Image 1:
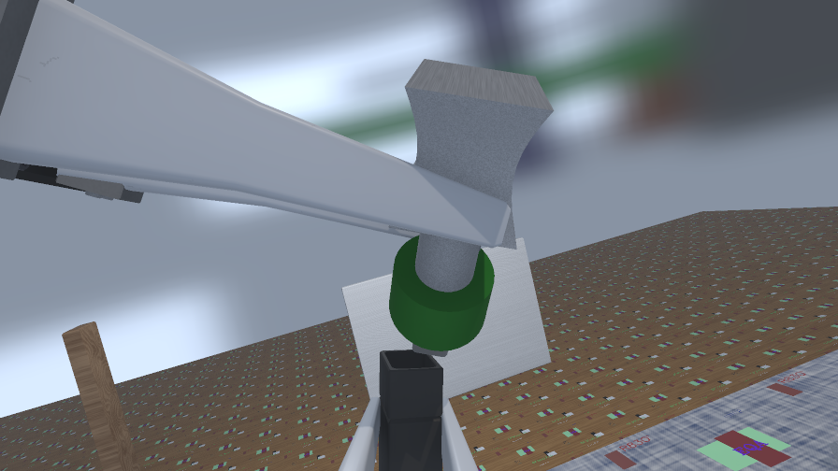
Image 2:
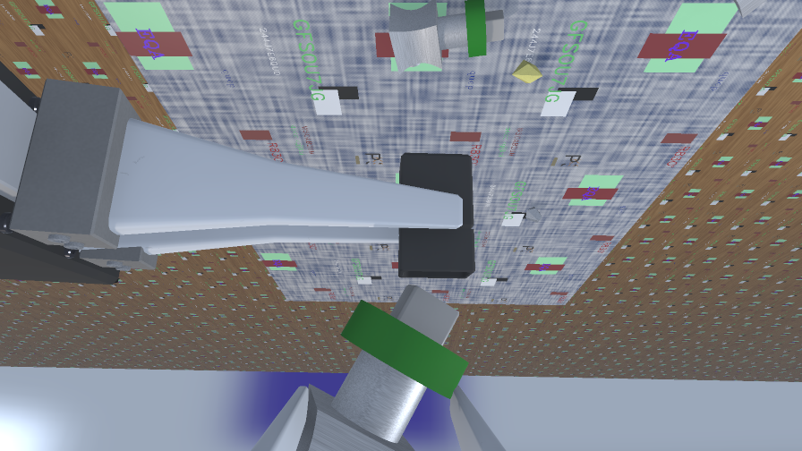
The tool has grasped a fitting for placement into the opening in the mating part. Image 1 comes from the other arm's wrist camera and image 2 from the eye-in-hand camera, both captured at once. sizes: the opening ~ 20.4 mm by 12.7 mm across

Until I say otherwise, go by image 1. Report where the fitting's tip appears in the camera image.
(431, 335)
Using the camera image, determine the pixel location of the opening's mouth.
(409, 358)
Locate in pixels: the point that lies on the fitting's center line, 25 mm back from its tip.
(444, 267)
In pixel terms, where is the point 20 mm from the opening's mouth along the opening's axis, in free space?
(410, 292)
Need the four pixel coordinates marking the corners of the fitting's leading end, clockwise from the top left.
(418, 315), (449, 321), (445, 357), (412, 351)
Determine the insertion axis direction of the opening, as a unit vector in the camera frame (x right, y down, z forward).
[-0.01, 1.00, 0.01]
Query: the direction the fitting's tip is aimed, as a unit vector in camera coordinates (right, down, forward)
[-0.13, 0.87, 0.48]
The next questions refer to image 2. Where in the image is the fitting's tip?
(433, 298)
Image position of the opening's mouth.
(435, 274)
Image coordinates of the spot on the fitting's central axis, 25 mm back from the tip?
(396, 366)
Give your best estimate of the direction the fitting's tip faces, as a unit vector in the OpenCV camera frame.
[0.50, -0.84, 0.21]
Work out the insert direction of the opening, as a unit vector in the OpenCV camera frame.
[0.01, -0.97, 0.25]
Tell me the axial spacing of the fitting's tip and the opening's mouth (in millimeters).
7
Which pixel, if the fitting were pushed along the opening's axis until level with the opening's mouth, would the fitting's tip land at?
(433, 277)
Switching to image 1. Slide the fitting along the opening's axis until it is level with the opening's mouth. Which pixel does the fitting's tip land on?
(431, 357)
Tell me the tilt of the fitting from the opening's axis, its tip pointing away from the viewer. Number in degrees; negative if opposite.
28
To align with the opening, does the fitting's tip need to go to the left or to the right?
Left
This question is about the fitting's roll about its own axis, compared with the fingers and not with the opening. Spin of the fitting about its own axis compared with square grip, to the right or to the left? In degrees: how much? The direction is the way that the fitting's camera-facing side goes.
15° left
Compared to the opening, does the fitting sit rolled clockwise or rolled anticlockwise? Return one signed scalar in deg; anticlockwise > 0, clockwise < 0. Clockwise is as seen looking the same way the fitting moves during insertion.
-16
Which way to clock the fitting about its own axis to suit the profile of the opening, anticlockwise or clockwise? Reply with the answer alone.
Anticlockwise
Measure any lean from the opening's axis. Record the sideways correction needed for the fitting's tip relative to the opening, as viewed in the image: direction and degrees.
Right, 7°
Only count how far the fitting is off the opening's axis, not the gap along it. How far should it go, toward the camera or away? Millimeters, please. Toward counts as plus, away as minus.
+2 mm
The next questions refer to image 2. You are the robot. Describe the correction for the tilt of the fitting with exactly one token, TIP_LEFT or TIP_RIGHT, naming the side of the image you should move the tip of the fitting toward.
TIP_LEFT
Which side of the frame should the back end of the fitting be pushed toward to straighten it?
Right
